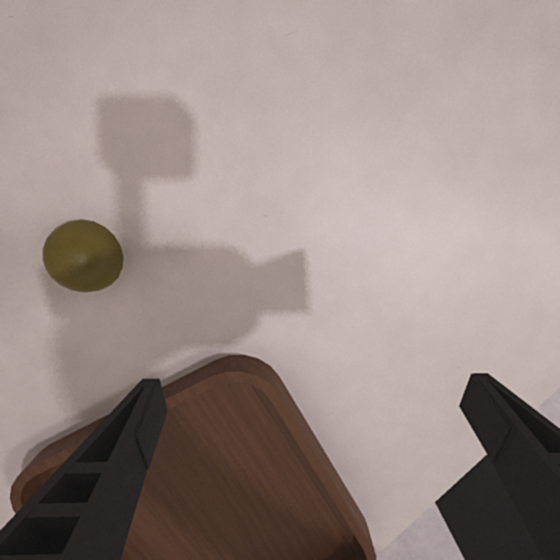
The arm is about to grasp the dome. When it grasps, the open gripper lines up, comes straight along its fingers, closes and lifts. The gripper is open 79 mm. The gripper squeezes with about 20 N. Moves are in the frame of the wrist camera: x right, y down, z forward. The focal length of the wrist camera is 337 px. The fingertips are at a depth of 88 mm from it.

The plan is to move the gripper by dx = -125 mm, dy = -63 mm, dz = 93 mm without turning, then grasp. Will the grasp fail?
Yes
